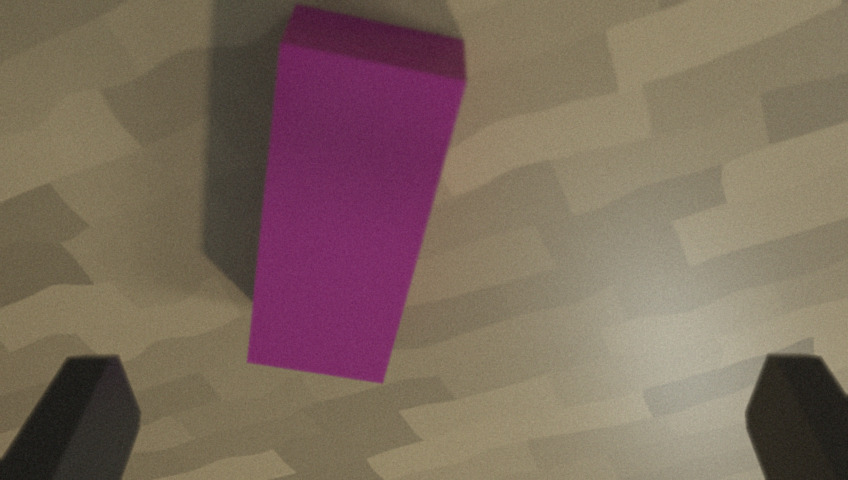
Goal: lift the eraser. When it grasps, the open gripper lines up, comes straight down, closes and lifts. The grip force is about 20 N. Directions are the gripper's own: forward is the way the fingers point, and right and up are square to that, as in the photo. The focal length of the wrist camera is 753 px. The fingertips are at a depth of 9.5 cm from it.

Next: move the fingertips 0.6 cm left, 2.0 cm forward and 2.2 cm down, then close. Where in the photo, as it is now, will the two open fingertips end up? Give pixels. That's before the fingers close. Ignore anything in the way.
[164, 377] and [640, 377]

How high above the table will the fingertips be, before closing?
1.7 cm

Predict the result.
The fingers miss it, and close on air.

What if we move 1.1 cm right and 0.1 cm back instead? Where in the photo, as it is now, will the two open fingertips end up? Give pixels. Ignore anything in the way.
[214, 387] and [845, 387]
